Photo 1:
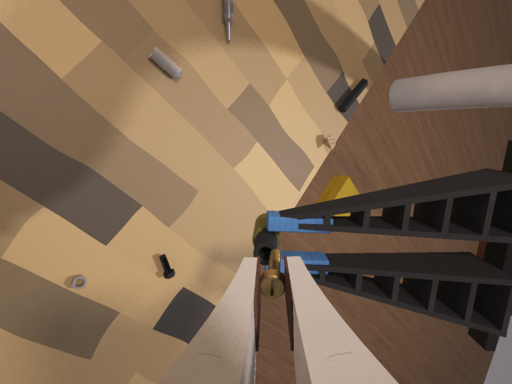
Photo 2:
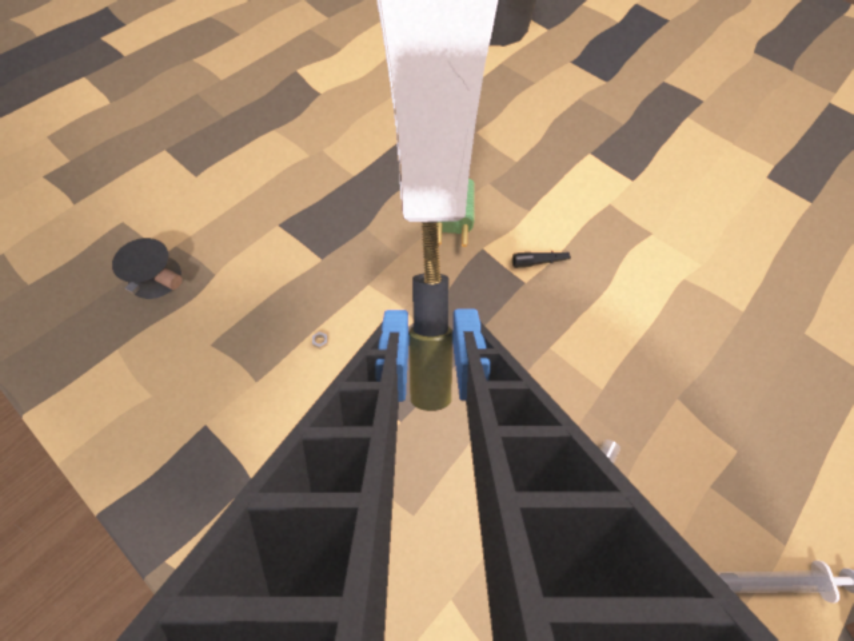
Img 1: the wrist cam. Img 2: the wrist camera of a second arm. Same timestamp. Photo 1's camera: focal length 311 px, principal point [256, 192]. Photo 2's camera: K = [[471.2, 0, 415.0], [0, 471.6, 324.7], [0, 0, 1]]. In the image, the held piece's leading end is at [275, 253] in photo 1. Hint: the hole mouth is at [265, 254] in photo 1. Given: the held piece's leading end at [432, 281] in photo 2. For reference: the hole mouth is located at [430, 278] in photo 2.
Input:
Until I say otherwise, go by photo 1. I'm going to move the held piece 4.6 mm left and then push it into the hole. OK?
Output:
No. Swing the held piece's rear end 3 degrees right and 3 degrees to the near side, pivoting on its tip. Then make that move, and push it straight in.
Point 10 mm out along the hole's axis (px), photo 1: [264, 263]
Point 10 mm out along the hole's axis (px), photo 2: [430, 245]
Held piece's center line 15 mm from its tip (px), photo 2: [430, 230]
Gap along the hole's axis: 0.3 mm
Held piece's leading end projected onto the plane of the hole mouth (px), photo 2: [432, 282]
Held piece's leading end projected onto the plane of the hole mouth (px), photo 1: [275, 253]
